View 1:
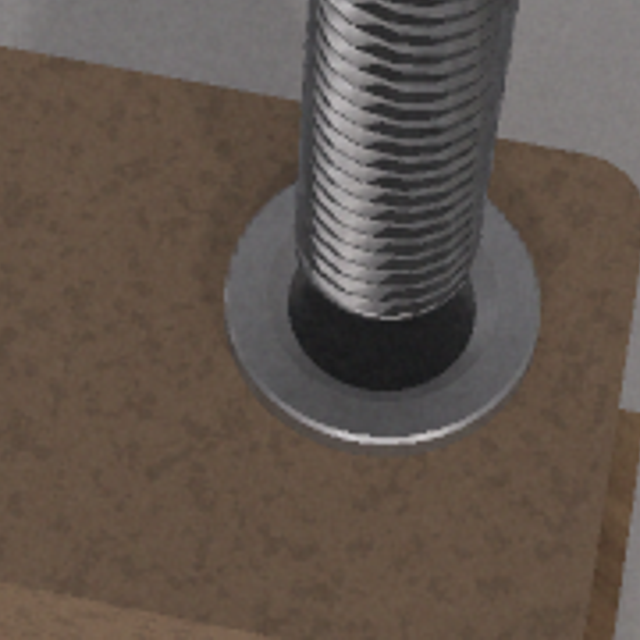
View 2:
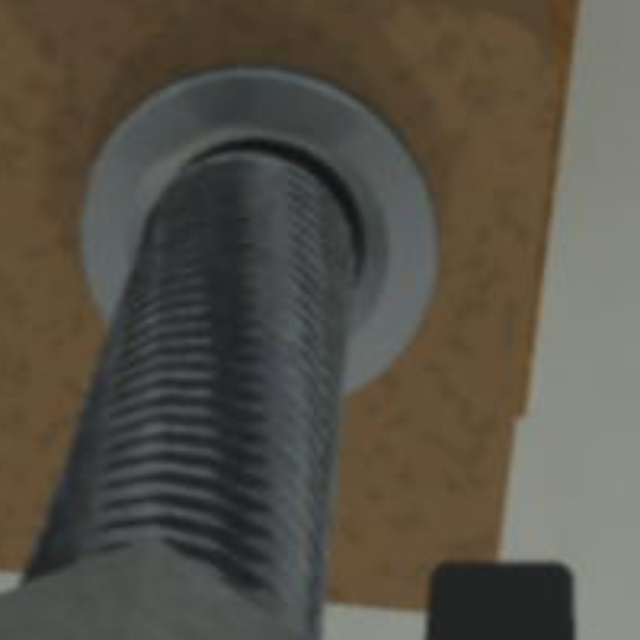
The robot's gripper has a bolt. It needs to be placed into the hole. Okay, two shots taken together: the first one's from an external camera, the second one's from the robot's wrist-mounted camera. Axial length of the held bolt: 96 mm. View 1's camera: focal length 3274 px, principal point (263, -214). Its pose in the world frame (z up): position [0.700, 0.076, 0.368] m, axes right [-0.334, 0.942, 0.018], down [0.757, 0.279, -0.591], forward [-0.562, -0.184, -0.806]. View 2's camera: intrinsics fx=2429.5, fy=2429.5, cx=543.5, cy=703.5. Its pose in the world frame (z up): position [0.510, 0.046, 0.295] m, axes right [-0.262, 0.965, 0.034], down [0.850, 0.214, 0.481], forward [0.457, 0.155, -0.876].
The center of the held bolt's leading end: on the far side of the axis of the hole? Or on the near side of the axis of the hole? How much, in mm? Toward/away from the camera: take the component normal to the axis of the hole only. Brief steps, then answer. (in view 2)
View 2: leading end at (248, 252), hole at (258, 250)
View 1: leading end at (385, 241), hole at (383, 295)
Let g be the gap along the axis, d the offset away from view 2's camera, and s the offset to the right in view 2
s ≈ -0.7 mm
In view 2 it looks 0.3 mm out along the axis: 0.32 g + 0.95 d + 0.01 s = 0.3
In view 1 it looks 4.6 mm out along the axis: 0.46 g - 0.86 d - 0.2 s = 4.6
Solving: g = 6.3 mm, d = -1.8 mm
=> Near side, 1.8 mm
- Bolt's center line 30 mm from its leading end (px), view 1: (406, 56)
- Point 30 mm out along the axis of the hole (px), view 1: (401, 118)
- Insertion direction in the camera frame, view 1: [-0.02, 0.59, 0.81]
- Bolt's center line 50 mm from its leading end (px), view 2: (188, 537)
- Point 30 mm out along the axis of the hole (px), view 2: (226, 394)
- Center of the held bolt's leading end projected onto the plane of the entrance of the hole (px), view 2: (254, 226)
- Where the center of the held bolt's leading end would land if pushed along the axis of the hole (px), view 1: (382, 276)
